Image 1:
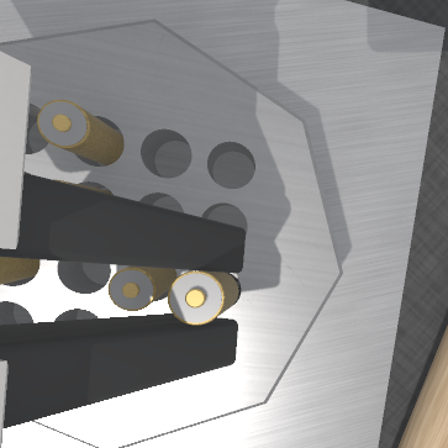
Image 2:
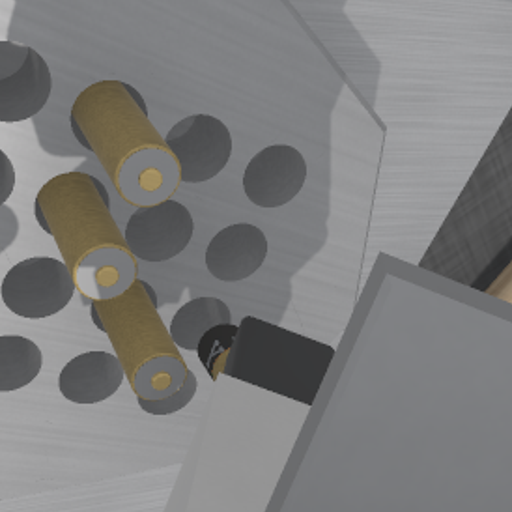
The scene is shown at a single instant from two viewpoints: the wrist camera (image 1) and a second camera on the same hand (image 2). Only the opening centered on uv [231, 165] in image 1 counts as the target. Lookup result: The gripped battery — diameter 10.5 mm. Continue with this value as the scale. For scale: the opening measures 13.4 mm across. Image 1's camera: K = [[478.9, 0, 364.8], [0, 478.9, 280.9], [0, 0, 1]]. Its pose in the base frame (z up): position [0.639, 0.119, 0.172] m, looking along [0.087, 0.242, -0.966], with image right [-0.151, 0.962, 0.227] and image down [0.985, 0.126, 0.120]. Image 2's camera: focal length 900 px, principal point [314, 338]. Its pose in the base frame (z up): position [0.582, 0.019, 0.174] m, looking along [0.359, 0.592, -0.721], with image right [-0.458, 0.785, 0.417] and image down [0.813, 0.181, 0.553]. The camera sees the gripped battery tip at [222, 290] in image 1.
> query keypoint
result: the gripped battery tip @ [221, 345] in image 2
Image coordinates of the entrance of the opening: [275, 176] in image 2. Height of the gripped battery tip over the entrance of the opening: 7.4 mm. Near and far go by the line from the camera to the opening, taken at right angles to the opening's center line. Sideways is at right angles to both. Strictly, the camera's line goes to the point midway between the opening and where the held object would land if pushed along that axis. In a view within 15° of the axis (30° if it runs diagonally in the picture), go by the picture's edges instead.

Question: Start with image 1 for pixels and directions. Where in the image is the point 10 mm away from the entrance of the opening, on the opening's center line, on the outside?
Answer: [229, 161]
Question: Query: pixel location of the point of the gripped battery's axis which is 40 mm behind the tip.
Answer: [199, 297]
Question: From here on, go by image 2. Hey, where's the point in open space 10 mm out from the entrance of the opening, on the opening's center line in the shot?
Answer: [295, 199]
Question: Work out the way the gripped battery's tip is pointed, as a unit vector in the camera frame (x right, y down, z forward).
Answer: [-0.41, -0.46, 0.79]
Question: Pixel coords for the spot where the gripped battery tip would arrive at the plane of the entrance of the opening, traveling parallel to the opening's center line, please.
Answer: [209, 325]
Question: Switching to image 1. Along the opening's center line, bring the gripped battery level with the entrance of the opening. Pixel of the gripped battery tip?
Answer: [223, 286]
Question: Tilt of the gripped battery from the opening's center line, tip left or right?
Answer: right
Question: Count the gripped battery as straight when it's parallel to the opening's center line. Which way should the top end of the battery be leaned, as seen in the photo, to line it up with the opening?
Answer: Right
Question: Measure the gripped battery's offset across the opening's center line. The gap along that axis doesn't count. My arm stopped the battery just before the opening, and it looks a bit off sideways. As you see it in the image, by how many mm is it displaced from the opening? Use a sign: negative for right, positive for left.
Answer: +3.4 mm
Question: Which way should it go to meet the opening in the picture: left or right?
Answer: Right
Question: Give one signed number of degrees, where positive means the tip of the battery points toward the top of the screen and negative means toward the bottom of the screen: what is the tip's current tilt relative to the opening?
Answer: -6.0
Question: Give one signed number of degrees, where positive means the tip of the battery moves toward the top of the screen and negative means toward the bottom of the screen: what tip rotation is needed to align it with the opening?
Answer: 6.0
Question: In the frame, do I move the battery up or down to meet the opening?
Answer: up
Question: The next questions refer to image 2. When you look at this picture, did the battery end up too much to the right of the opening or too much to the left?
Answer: left
